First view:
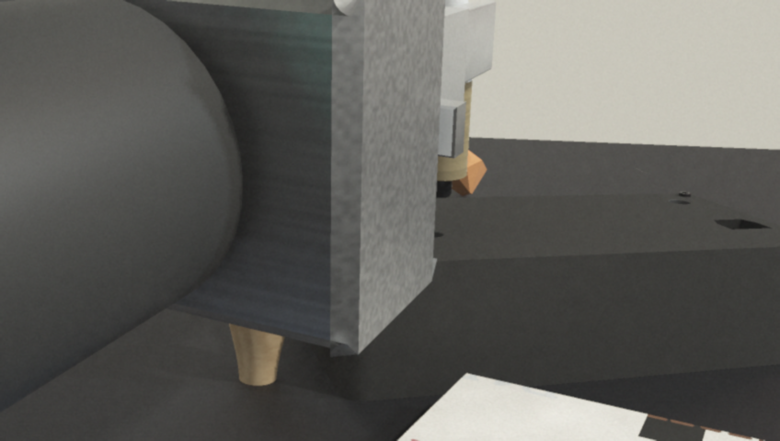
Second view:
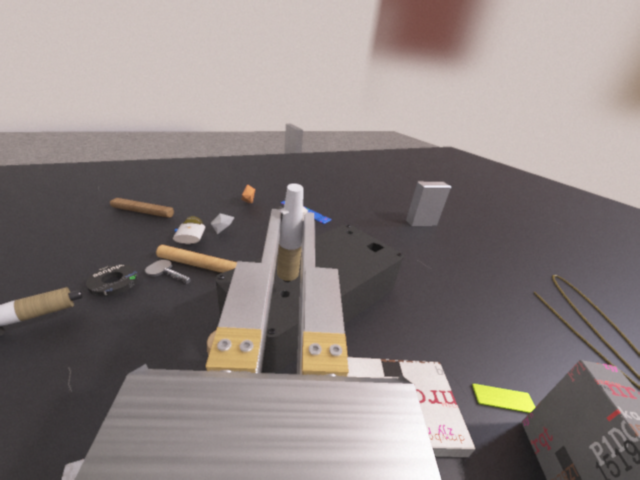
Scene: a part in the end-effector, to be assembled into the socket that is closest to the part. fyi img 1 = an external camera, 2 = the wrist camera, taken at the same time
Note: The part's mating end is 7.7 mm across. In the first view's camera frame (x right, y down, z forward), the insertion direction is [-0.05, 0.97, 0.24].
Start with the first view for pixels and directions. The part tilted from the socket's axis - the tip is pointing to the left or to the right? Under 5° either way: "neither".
neither
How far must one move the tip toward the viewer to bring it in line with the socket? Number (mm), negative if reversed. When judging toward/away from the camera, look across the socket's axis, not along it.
2.2
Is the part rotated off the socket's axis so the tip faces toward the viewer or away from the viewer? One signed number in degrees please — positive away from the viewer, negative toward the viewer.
6.4
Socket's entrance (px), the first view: (430, 234)
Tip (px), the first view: (439, 194)
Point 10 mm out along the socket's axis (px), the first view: (432, 204)
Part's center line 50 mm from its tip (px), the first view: (447, 43)
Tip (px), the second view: (287, 279)
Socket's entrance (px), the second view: (284, 293)
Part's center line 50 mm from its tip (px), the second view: (291, 229)
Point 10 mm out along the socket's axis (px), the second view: (285, 284)
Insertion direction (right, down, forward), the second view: [-0.11, 0.84, 0.53]
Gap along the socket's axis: 13.0 mm
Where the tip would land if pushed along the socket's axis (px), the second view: (286, 291)
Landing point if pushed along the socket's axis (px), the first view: (437, 232)
